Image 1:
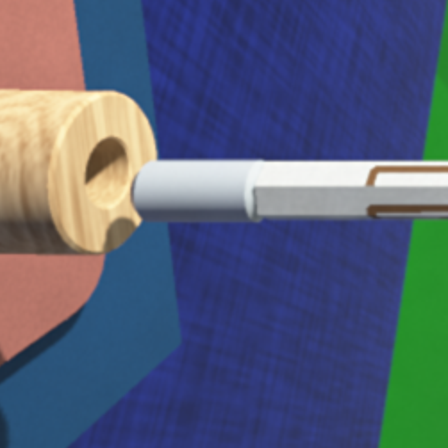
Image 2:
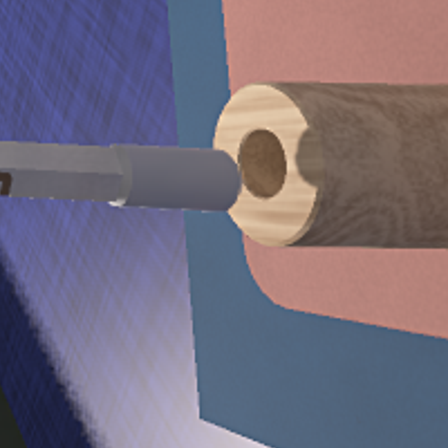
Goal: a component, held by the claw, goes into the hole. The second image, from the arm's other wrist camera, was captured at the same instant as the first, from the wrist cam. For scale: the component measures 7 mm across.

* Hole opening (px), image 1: [109, 172]
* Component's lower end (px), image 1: [142, 191]
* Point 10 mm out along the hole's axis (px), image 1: [197, 174]
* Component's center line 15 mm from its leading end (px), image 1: [278, 191]
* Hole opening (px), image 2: [261, 163]
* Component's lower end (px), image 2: [228, 181]
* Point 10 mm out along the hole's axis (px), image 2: [175, 161]
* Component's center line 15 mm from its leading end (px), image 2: [97, 173]
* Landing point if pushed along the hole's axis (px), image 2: [271, 181]
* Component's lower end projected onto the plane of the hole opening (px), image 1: [99, 190]
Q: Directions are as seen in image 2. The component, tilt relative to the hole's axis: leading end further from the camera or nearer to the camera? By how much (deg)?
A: 0 deg
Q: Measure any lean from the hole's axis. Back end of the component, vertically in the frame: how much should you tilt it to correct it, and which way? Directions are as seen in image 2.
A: 2°, down
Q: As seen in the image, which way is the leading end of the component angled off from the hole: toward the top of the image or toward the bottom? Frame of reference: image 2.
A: bottom
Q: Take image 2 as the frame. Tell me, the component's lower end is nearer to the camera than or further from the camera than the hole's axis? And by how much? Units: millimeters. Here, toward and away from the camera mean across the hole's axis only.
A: 1.5 mm nearer
